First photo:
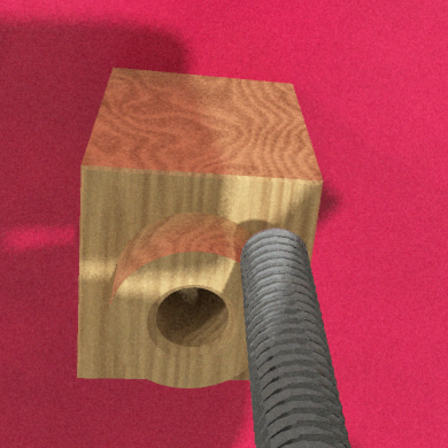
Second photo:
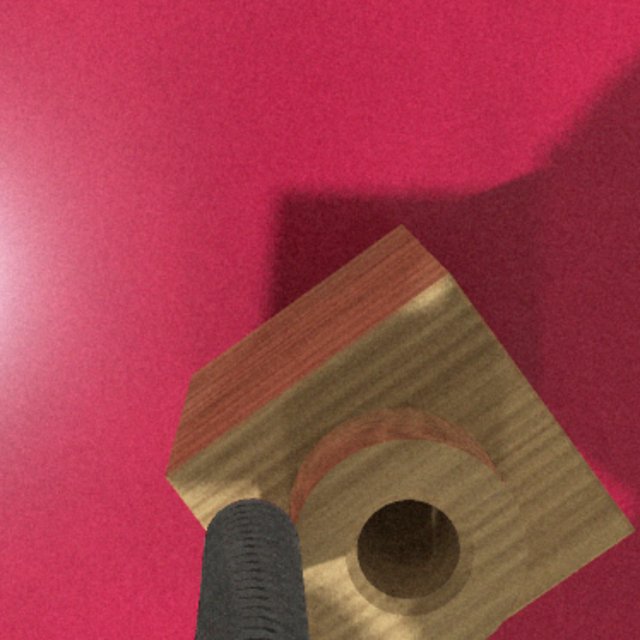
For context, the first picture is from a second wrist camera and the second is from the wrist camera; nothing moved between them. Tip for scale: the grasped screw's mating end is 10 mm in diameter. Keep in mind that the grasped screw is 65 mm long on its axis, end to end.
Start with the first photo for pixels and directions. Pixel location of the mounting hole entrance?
(192, 322)
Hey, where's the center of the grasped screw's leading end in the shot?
(273, 255)
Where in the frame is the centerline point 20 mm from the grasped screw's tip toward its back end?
(286, 340)
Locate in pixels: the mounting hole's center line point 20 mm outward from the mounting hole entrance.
(191, 415)
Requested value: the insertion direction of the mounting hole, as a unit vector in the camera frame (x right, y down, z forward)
[-0.16, -0.41, 0.90]
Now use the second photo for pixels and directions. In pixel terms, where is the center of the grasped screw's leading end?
(252, 542)
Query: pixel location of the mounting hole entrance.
(409, 554)
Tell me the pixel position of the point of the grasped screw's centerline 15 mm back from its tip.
(252, 602)
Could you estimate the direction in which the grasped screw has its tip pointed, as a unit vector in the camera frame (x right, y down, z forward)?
[-0.01, -0.10, 1.00]
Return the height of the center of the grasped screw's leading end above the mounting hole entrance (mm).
0
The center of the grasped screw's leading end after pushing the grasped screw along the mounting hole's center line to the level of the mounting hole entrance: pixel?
(252, 541)
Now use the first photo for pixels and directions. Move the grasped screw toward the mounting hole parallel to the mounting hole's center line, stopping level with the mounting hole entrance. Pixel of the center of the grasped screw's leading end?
(273, 254)
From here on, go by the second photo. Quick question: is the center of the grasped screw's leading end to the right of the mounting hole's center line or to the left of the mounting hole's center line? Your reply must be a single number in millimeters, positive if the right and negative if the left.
-16
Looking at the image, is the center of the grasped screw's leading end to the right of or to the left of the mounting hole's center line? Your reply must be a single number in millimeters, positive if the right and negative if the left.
-16
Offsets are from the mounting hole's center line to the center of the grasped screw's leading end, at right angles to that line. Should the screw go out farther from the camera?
Yes
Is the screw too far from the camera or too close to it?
Too close to the camera, by 4 mm.
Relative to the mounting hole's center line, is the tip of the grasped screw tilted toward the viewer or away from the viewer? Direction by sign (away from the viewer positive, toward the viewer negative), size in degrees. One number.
+1
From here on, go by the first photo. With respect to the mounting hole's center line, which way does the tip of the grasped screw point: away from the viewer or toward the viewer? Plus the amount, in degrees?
1° toward
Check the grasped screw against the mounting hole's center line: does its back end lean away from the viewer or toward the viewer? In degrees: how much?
1° away
